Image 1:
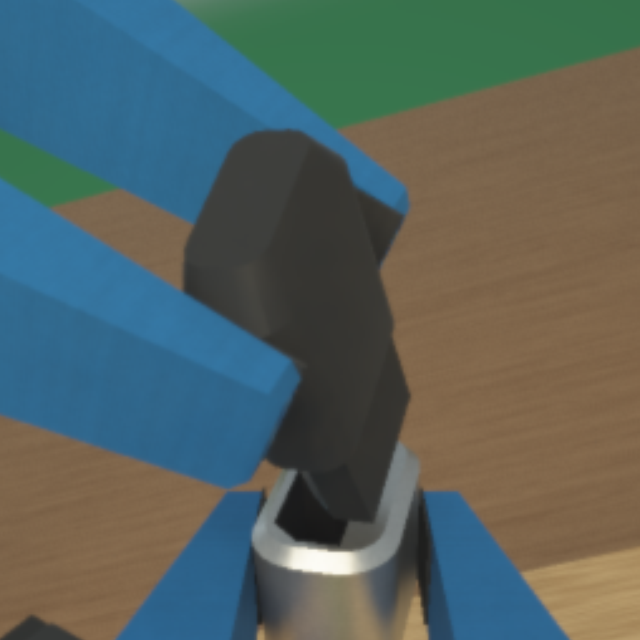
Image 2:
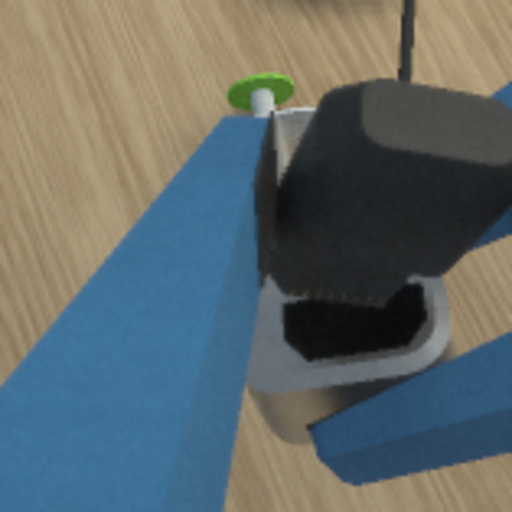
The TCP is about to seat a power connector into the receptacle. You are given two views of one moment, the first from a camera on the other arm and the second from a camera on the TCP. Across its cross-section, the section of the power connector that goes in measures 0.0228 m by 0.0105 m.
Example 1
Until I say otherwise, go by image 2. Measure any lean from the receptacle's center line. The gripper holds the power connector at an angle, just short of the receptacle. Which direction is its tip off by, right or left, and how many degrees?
Left, 21.6 degrees
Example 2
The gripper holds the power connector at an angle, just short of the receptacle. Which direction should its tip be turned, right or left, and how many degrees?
Right, 21.6 degrees
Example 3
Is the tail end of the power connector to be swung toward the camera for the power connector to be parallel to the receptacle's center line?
no
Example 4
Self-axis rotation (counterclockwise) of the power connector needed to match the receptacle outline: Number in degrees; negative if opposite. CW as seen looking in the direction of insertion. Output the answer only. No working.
6.5
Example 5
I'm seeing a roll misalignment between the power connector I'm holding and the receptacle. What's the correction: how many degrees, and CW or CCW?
6.5° CCW
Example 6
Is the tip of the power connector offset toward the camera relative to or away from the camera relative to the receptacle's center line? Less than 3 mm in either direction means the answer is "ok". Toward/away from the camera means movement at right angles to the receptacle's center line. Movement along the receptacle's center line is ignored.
away
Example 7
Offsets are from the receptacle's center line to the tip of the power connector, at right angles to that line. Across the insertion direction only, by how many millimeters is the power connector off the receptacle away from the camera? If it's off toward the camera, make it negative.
+6 mm
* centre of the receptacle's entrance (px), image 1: [322, 495]
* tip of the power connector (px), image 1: [360, 455]
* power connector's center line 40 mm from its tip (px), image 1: [276, 261]
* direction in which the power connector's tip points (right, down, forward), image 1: [0.26, 0.47, 0.85]
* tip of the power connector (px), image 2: [334, 271]
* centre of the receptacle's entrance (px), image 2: [354, 322]
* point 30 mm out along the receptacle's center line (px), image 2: [323, 228]
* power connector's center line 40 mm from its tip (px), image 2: [416, 156]
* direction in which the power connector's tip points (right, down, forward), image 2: [-0.30, 0.42, 0.86]
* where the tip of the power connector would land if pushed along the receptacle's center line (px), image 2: [341, 291]
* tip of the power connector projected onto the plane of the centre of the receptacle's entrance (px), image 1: [361, 492]
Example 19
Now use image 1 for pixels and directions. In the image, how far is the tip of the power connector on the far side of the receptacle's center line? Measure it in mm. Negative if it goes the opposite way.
0
